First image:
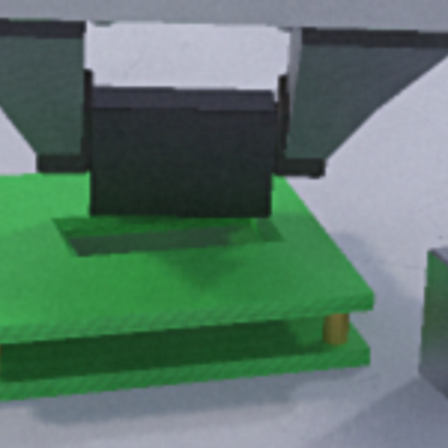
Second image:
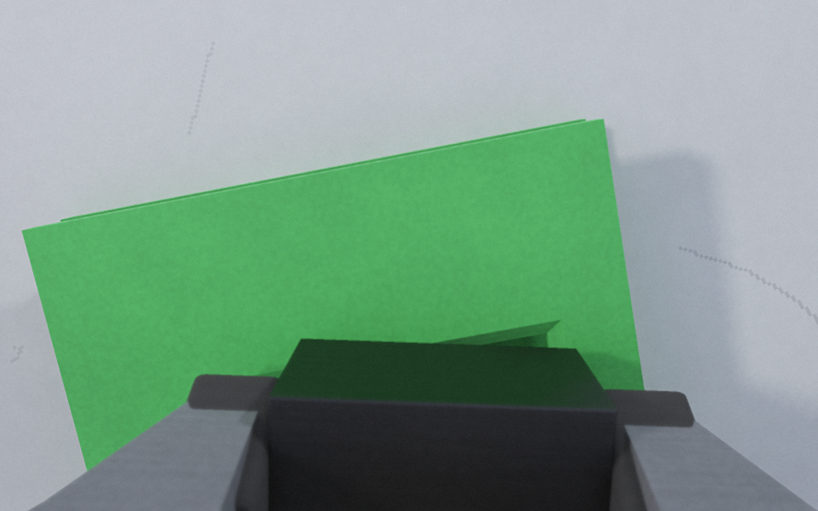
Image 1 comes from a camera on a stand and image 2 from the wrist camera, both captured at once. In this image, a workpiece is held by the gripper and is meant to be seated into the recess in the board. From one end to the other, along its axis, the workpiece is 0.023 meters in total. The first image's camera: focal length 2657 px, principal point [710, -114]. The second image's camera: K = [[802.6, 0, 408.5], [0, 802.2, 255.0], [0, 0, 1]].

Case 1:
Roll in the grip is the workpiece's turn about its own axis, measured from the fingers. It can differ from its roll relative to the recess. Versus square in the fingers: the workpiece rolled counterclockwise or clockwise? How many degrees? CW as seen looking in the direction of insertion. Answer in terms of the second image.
0°
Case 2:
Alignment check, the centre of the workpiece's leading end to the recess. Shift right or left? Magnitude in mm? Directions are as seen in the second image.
2 mm left
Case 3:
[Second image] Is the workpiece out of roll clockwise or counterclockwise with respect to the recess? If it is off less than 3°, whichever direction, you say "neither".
clockwise
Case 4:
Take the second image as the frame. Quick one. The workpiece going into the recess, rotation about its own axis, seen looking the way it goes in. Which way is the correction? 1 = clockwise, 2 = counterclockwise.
2
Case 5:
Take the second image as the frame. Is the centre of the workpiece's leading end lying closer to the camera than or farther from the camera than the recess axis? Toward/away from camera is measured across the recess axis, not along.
closer
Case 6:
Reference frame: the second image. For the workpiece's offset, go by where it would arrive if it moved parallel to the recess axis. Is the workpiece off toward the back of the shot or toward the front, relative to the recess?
Toward the front
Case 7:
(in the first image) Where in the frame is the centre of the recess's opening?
[168, 229]
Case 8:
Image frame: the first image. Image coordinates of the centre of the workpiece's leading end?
[179, 205]
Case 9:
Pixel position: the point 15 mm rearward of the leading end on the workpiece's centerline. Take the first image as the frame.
[183, 135]
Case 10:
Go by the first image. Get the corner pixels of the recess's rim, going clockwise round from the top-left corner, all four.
[63, 221], [251, 208], [273, 238], [80, 252]
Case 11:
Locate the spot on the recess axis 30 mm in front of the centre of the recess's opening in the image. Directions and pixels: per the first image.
[175, 88]
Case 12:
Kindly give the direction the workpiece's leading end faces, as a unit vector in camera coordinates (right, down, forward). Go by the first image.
[-0.10, 0.96, 0.24]
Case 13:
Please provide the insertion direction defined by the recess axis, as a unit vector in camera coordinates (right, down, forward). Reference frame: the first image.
[-0.10, 0.96, 0.24]
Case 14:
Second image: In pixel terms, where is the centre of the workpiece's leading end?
[436, 392]
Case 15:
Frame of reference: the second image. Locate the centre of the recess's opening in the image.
[419, 418]
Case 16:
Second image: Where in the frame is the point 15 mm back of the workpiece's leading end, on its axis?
[438, 436]
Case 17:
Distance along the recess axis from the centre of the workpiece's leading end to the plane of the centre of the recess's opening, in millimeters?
3 mm
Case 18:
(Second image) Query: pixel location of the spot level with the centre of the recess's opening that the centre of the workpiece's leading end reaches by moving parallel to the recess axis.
[435, 384]
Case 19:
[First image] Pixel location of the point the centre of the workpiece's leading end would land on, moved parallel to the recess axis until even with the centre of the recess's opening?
[178, 220]
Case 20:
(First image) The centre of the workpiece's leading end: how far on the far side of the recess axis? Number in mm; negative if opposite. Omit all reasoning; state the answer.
5
